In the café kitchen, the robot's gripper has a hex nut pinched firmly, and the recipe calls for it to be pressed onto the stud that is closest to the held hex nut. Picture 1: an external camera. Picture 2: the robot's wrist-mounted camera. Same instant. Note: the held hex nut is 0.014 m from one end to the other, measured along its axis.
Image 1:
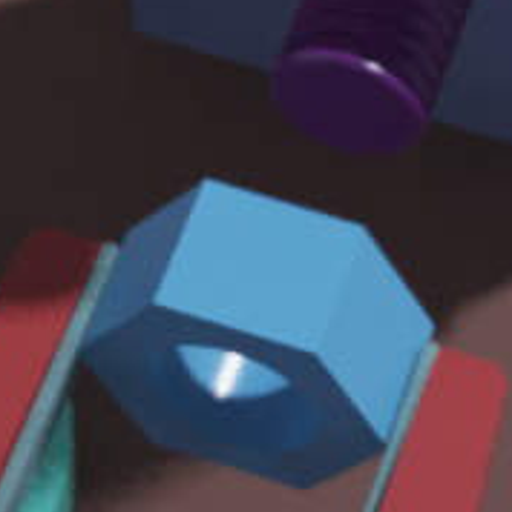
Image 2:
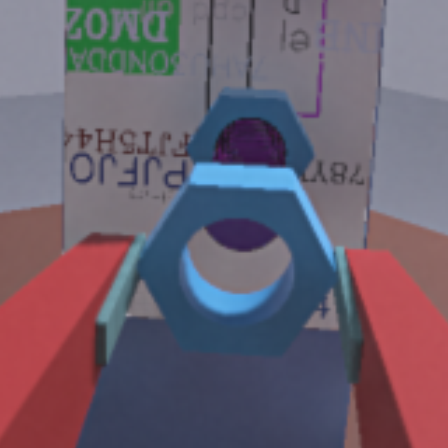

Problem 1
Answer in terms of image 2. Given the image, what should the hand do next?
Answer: It's lined up and straight, so push it straight on.
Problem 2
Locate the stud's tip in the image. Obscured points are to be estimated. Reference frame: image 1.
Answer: x=344, y=108
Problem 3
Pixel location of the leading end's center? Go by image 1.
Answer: x=280, y=276
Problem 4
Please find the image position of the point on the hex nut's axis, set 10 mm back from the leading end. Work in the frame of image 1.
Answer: x=244, y=366
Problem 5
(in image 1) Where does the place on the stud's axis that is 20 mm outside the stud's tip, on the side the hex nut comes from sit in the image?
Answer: x=277, y=279
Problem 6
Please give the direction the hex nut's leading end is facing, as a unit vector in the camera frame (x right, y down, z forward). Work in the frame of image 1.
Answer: [0.32, -0.74, 0.60]
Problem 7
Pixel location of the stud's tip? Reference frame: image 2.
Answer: x=243, y=211
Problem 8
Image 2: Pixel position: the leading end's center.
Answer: x=240, y=244
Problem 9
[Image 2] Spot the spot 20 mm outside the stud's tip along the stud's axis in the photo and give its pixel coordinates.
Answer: x=239, y=245
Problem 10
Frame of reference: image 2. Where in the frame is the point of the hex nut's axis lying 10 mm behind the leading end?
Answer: x=237, y=265
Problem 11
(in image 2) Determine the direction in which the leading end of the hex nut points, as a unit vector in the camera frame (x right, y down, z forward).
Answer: [0.09, -0.27, 0.96]
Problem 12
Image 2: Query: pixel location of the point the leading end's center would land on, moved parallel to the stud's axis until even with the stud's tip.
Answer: x=244, y=211
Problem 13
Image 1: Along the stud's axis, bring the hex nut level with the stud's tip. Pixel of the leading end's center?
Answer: x=345, y=109
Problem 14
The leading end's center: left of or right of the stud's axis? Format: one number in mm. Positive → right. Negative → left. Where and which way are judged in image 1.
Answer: 0
